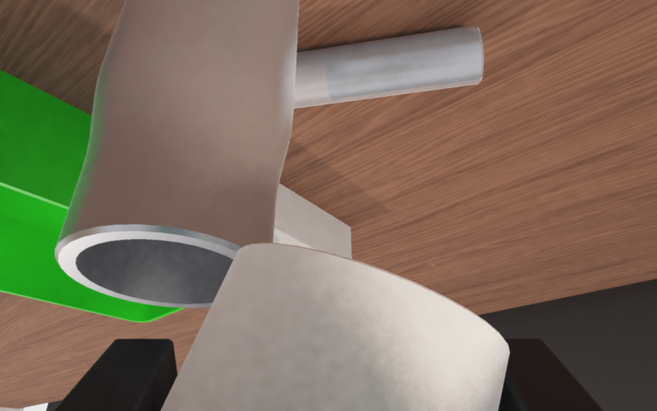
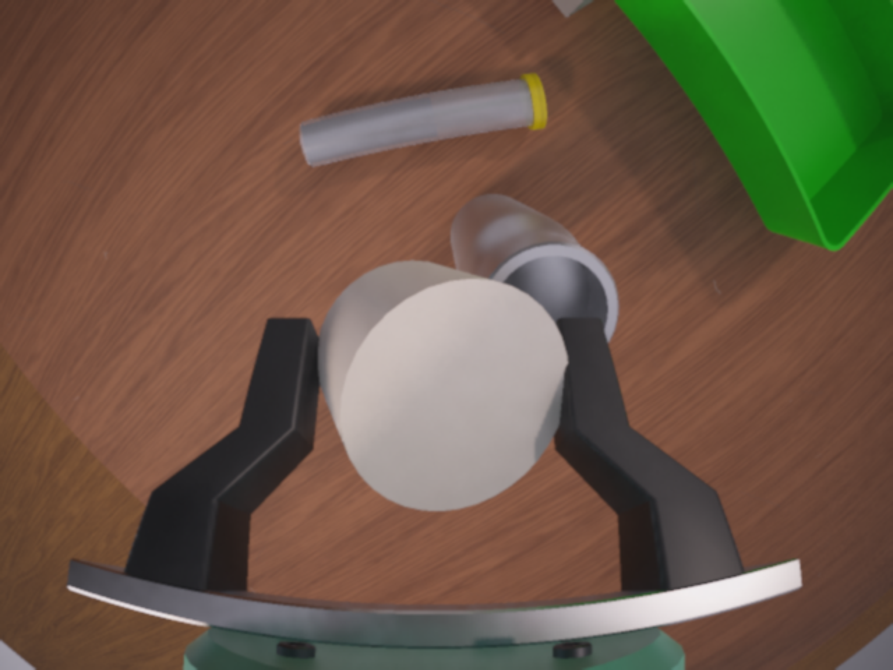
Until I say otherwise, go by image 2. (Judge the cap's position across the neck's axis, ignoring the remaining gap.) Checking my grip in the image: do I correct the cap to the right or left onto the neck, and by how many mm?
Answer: Right, 34.0 mm
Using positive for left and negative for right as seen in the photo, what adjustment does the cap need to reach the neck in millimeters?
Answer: -34.0 mm
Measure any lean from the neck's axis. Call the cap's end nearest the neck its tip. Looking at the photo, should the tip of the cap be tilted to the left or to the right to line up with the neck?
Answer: To the right.
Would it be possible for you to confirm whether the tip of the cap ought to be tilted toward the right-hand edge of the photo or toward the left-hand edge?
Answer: It ought to be tilted toward the right-hand edge.
